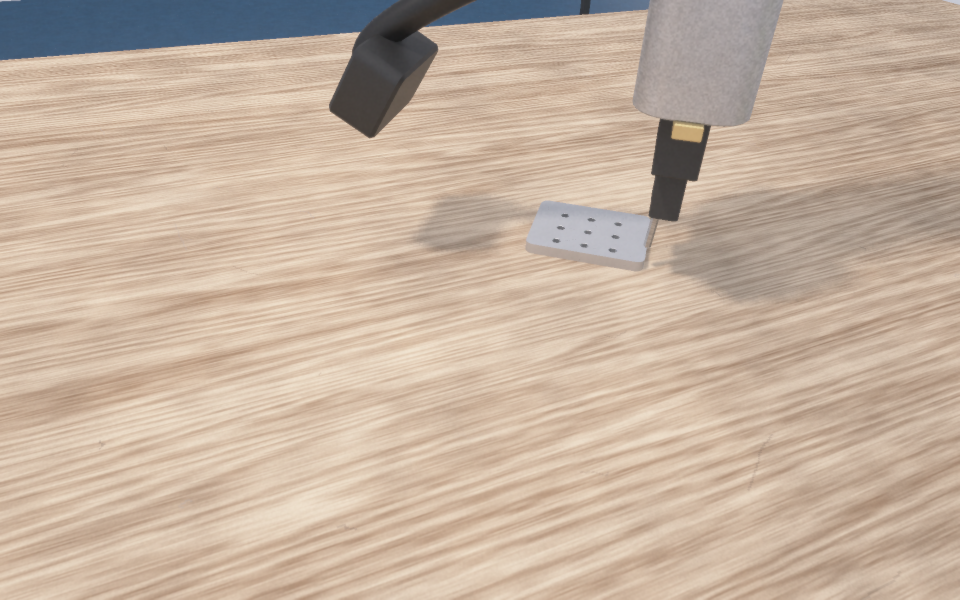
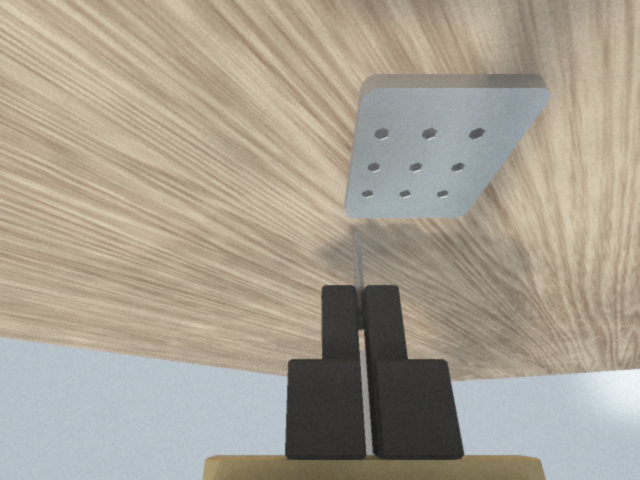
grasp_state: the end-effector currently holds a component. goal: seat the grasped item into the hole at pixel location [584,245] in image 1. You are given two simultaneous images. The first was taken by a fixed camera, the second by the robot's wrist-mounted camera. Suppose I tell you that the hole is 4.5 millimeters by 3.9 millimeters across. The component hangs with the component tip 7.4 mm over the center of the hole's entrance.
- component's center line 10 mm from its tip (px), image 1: (652, 229)
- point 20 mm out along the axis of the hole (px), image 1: (589, 211)
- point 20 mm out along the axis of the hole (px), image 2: (379, 218)
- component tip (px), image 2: (355, 233)

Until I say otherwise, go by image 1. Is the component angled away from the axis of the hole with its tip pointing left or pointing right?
left

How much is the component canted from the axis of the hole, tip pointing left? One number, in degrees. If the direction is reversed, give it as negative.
+4
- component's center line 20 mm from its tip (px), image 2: (358, 280)

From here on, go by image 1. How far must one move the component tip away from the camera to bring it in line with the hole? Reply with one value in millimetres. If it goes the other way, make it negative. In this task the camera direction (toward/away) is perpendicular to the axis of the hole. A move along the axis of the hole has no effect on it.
+3.4

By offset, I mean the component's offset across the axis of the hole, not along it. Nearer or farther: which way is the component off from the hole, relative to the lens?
Nearer
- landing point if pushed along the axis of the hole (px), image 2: (354, 217)
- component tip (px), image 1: (646, 246)
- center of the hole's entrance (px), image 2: (373, 167)
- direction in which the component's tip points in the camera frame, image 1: [-0.10, 0.79, 0.60]
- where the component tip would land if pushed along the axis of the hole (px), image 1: (644, 258)

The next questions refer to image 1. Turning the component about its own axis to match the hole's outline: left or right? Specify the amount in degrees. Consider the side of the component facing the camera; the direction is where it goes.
Hard to tell from this view: probably between 13° left and 16° right. A closer look or another angle would help.

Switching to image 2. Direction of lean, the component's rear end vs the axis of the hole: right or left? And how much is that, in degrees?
1° left

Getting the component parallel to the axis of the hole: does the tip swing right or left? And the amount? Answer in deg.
1° left
